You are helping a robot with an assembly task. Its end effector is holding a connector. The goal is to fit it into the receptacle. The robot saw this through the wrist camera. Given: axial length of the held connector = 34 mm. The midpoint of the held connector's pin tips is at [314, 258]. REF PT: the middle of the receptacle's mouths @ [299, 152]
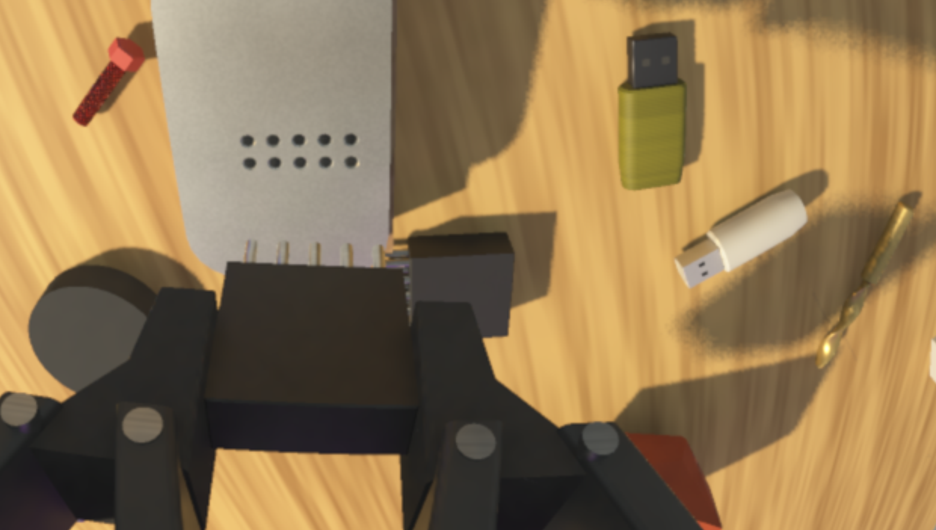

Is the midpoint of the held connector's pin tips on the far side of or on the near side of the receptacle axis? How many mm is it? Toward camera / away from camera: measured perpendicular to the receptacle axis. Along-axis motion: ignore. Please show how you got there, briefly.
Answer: Tip at [314, 258], receptacle at [299, 152]
Gap along the axis ≈ 30.3 mm
Pushed straight in, it lands at [322, 164]
Its miss has a component of 10.1 px to the far side
Scale that way ≈ 4.37 px/mm
Offset = 10.1 / 4.37 = 2.3 mm
Answer: Far side, 2.3 mm

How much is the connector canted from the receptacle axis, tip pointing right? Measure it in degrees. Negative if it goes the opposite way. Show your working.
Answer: Tip at [314, 258]
30 mm back along its center line: [311, 404]
If it were straight, that would be at [303, 399]
The difference has a component of 7.8 px right
At about 7.64 px/mm, that's 7.8 / 7.64 = 1.0 mm
Its rear end leans asin(1.0 / 30) = 2° that way, so its tip points left
Answer: -2

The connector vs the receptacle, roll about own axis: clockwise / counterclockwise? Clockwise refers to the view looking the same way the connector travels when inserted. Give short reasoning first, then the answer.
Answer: Across its tip, its midline runs from [246, 255] to [382, 261]
Matched to the receptacle, that would run from [247, 259] to [382, 256]
So it's rolled about 5° clockwise
Answer: Clockwise

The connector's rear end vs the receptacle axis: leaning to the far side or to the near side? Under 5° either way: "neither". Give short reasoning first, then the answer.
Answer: If it were straight, the connector would be seen about 38° from end-on
It's seen about 40° from end-on
Its rear end leans 40 - 38 = 2° to the far side, so its tip points to the near side
Answer: neither

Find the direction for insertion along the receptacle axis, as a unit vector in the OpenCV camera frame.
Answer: [0.01, -0.53, 0.84]

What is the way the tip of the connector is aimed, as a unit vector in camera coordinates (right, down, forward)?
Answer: [-0.02, -0.57, 0.82]
